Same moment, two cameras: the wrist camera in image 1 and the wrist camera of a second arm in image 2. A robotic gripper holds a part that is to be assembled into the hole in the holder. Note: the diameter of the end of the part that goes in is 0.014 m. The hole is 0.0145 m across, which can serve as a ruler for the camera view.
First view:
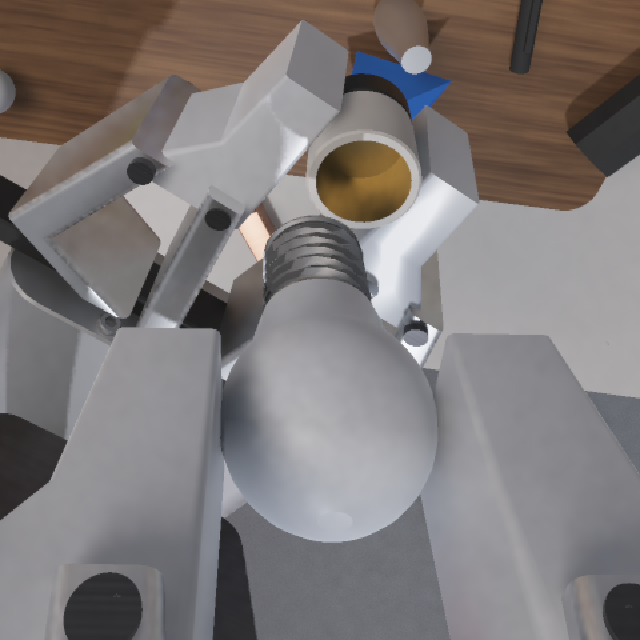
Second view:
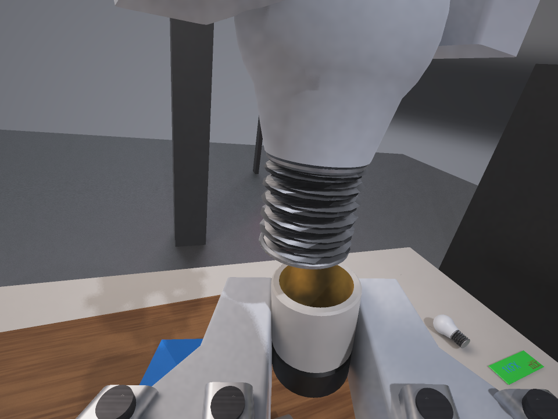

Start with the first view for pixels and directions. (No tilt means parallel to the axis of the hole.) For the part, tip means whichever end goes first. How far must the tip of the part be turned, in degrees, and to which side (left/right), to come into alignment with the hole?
5 degrees, right

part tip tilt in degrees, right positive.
-5

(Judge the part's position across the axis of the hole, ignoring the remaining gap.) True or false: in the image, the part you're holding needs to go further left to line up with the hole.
False

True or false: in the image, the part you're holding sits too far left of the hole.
True

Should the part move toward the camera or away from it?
toward

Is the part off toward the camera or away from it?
away
